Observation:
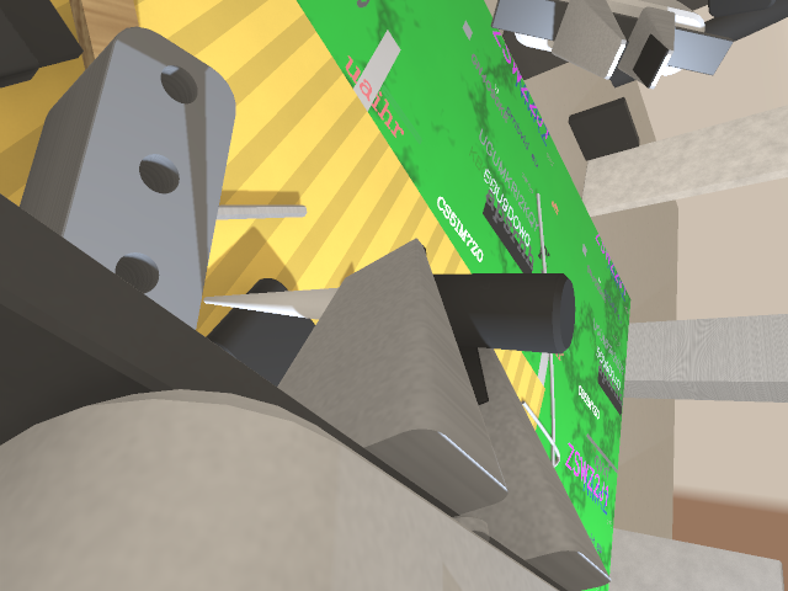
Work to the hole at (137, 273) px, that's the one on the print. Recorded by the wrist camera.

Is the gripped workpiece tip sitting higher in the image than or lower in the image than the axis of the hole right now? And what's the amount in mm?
11.1 mm lower
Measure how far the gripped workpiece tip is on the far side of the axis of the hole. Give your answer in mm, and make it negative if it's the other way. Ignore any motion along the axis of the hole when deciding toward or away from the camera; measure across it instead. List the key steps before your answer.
Tip at (206, 300), hole at (137, 273)
Gap along the axis ≈ 0.3 mm
Pushed straight in, it lands at (205, 300)
Its miss has a component of 57.5 px away from the camera
Scale that way ≈ 3.65 px/mm
Offset = 57.5 / 3.65 = 15.8 mm
So: 15.8
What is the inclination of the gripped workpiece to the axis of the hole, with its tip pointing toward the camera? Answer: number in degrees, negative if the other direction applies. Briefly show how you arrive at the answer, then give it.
Tip at (206, 300)
50 mm back along its center line: (349, 305)
If it were straight, that would be at (326, 277)
The difference has a component of 18.2 px away from the camera
At about 3.3 px/mm, that's 18.2 / 3.3 = 5.5 mm
Its tail end leans asin(5.5 / 50) = 6° that way, so its tip points toward the camera
So: 6
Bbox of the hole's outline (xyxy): [115, 252, 159, 294]
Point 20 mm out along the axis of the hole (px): (175, 261)
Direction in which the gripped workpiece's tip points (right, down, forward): [-0.85, -0.02, 0.52]
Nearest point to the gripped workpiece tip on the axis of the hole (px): (138, 273)
